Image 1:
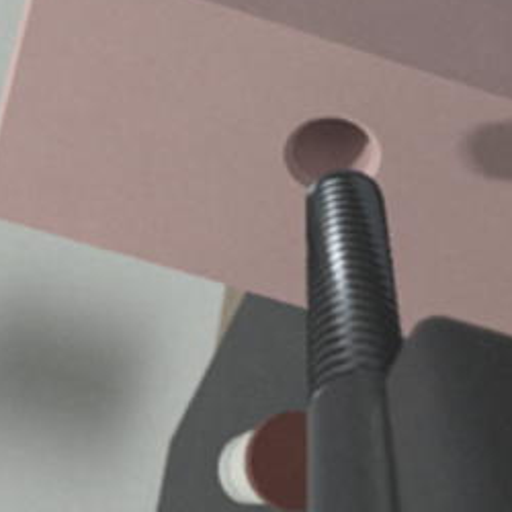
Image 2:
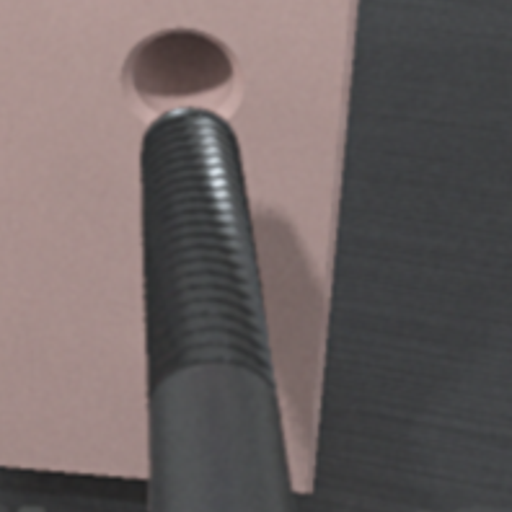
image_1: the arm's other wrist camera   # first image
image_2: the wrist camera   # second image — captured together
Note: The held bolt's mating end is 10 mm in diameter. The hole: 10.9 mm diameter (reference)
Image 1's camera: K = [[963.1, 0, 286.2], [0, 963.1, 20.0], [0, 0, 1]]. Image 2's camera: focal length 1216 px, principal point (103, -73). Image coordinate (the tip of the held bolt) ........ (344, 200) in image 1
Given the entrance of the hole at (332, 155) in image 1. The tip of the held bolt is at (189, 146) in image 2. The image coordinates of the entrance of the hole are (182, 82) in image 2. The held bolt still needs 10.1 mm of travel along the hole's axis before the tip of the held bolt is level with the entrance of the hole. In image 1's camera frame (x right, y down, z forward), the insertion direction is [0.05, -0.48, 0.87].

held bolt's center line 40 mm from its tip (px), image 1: (363, 464)
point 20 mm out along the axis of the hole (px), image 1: (331, 260)
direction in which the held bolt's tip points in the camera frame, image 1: [0.01, -0.40, 0.91]
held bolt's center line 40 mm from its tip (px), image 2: (219, 478)
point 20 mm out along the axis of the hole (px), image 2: (171, 196)
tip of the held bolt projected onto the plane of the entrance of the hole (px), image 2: (193, 93)
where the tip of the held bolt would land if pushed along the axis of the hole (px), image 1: (344, 151)
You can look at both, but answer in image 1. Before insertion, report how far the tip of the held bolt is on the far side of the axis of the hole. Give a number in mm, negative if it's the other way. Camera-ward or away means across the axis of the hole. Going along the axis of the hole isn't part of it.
-0.7
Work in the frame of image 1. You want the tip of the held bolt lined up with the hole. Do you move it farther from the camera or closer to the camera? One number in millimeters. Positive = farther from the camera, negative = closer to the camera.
0.7
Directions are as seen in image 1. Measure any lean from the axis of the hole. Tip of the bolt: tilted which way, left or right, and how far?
2.0° to the left
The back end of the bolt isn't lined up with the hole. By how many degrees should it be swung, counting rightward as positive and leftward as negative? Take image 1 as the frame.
-2.0°
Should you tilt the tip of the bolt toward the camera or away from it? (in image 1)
toward
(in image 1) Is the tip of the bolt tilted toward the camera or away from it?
away
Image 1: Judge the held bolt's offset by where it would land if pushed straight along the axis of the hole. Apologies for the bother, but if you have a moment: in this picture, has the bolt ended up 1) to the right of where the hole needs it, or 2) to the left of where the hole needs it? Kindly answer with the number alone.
1
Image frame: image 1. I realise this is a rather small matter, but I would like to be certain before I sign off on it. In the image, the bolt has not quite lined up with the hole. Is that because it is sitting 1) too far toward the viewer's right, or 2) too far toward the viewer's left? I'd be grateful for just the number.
1
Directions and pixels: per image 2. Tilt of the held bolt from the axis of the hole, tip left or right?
left
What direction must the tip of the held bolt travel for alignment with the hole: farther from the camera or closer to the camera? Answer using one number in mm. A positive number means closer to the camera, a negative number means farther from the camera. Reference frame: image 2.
1.2
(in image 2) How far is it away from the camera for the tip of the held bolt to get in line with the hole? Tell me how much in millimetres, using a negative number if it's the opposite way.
-1.2
